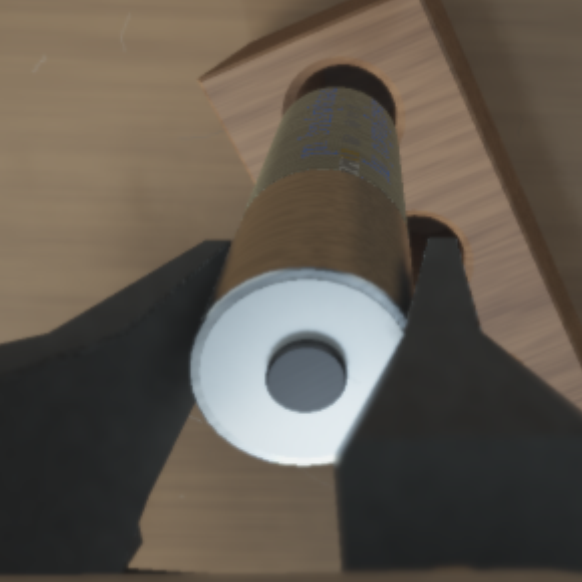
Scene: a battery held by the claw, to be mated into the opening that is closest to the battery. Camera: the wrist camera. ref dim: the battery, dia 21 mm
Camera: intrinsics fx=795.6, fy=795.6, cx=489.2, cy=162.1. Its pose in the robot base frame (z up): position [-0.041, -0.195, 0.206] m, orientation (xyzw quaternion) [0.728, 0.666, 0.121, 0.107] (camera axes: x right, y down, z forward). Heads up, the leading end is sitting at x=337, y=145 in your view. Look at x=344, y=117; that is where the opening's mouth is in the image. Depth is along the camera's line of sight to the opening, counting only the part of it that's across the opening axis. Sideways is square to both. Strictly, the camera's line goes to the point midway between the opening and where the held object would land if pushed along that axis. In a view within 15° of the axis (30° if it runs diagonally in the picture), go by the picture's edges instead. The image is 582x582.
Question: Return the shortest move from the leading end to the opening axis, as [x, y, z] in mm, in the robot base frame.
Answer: [2.3, -3.2, 0.0]
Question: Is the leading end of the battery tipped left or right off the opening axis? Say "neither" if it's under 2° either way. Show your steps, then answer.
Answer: Leading end at x=337, y=145
50 mm back along its center line: x=320, y=274
If it were straight, that would be at x=273, y=274
The difference has a component of 41.6 px right
At about 8.8 px/mm, that's 41.6 / 8.8 = 4.7 mm
Its back end leans asin(4.7 / 50) = 5° that way, so its leading end points left
Answer: Left
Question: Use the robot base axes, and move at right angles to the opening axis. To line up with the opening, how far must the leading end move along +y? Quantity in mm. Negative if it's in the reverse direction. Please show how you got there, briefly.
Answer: Move right ≈ -1.3 mm, along [0.56, 0.83, 0.00]
Move farther from the camera ≈ 3.7 mm, along [0.83, -0.56, 0.00]
y: -1.3 × 0.83 + 3.7 × -0.56 = -3.2 mm
Answer: -3.2
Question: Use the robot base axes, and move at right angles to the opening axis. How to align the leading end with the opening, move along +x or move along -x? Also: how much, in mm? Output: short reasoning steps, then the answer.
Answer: Move right ≈ -1.3 mm, along [0.56, 0.83, 0.00]
Move farther from the camera ≈ 3.7 mm, along [0.83, -0.56, 0.00]
x: -1.3 × 0.56 + 3.7 × 0.83 = 2.3 mm
Answer: 2.3 mm +x
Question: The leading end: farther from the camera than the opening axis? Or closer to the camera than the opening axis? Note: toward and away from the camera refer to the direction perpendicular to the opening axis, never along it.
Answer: Closer
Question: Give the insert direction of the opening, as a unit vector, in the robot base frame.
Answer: [0.00, 0.00, -1.00]
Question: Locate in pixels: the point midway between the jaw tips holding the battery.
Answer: x=333, y=273
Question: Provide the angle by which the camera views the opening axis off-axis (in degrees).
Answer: 17
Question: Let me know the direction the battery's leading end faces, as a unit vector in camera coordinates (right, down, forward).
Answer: [-0.14, -0.32, 0.94]
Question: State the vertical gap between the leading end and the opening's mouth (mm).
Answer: 28.2
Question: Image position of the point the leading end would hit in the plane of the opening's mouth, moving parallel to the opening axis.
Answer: x=357, y=105
